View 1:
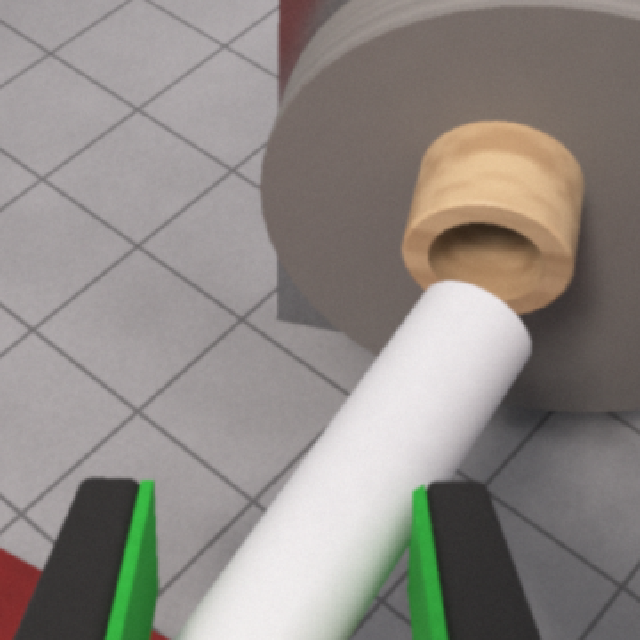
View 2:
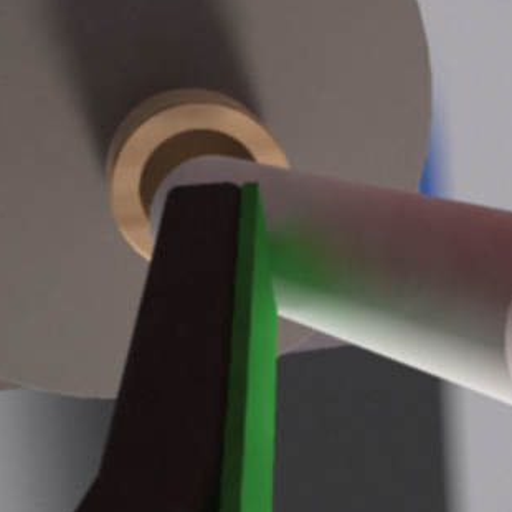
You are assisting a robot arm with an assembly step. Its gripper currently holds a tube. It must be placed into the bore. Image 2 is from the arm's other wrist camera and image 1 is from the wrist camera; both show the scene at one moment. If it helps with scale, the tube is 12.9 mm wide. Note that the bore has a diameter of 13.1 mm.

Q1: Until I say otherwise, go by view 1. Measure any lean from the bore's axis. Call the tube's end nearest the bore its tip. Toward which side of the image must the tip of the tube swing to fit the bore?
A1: Left
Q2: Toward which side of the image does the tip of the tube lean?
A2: Right
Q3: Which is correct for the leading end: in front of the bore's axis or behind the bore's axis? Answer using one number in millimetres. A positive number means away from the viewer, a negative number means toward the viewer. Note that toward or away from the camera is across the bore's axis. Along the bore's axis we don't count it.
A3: -1.3
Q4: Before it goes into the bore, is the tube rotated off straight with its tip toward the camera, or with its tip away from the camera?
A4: It's rotated with its tip toward the camera.
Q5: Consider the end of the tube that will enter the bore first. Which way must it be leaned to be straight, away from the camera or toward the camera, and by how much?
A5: Away from the camera, 2°
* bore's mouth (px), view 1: (486, 262)
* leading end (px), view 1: (475, 326)
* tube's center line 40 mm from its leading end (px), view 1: (271, 626)
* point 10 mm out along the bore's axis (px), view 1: (473, 331)
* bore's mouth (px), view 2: (202, 189)
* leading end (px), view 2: (211, 219)
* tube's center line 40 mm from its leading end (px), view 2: (434, 282)
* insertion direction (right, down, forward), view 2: [-0.32, -0.22, 0.92]
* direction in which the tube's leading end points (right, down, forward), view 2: [-0.61, -0.14, 0.78]
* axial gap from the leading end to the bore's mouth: 10.2 mm
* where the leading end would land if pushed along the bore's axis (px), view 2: (202, 201)
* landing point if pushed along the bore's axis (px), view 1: (488, 255)
